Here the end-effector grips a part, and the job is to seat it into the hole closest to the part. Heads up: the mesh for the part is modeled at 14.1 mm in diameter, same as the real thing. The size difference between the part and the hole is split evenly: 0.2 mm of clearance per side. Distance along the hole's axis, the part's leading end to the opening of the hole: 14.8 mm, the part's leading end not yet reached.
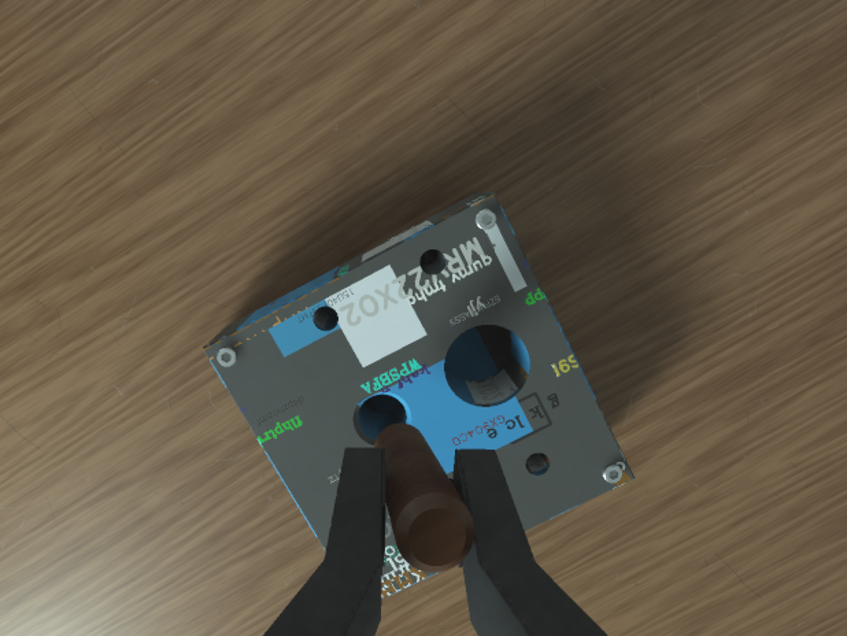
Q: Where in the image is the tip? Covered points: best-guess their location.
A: [399, 447]
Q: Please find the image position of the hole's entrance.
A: [382, 419]
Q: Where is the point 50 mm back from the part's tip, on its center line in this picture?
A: [428, 516]
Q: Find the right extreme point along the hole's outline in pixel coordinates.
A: [406, 418]
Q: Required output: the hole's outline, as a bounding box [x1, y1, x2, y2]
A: [357, 395, 406, 442]
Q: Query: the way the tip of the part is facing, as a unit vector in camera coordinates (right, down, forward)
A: [-0.07, -0.02, 1.00]
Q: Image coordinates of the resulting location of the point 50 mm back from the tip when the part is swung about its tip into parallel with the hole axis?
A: [408, 557]
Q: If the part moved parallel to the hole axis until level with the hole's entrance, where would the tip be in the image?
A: [397, 426]
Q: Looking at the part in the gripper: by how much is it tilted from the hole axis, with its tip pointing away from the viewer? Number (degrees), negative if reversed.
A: 9
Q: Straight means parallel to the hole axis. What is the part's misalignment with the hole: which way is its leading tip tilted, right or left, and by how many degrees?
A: Left, 5 degrees
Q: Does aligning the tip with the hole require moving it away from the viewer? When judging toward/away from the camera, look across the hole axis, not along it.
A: no
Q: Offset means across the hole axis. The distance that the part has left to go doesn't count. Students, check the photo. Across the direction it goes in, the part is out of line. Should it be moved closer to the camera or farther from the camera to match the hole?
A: Closer
